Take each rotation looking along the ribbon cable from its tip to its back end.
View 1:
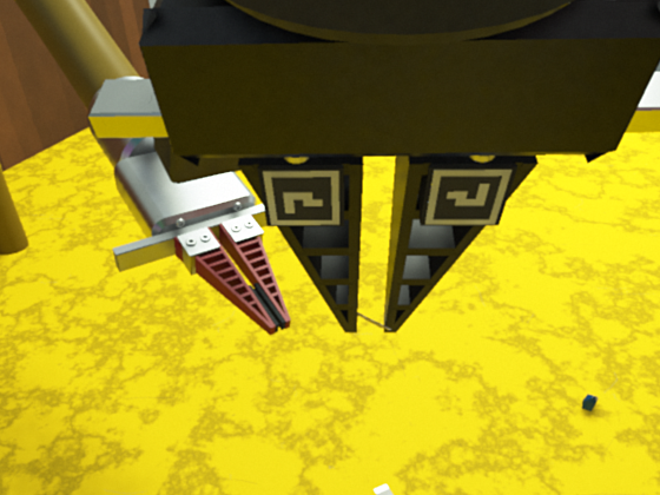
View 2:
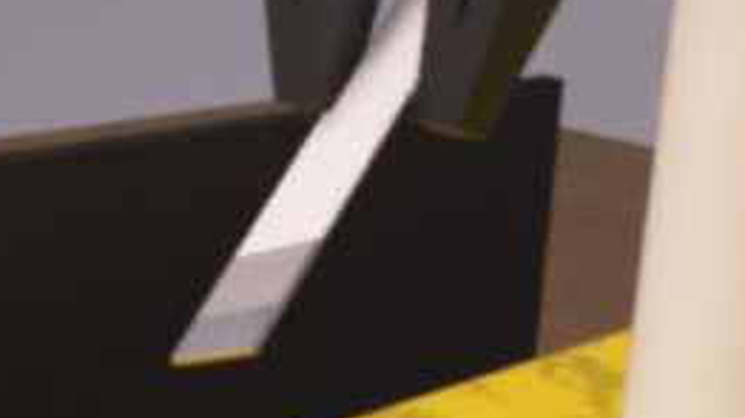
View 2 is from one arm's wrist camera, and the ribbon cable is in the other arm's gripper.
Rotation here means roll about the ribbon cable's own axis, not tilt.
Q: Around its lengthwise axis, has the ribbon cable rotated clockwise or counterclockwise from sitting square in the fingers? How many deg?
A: counterclockwise, 27 degrees
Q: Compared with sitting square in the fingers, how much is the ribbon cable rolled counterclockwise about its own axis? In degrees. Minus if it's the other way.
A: 27
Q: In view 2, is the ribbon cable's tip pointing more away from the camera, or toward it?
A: toward
